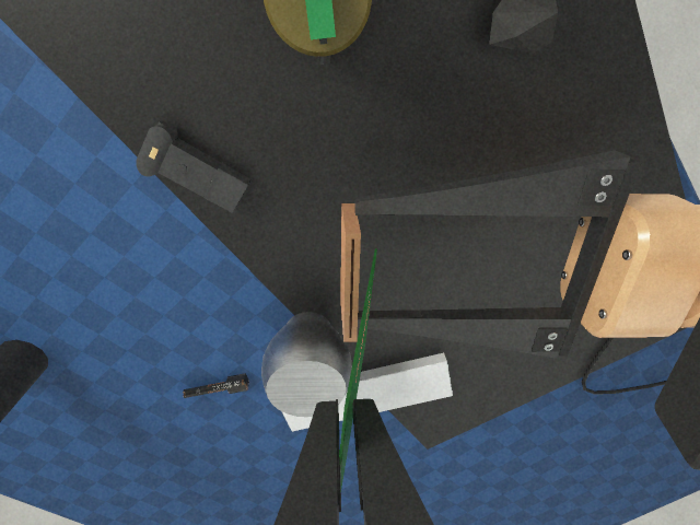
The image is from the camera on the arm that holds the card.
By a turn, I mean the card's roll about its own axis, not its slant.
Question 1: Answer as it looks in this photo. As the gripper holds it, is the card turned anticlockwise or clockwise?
clockwise
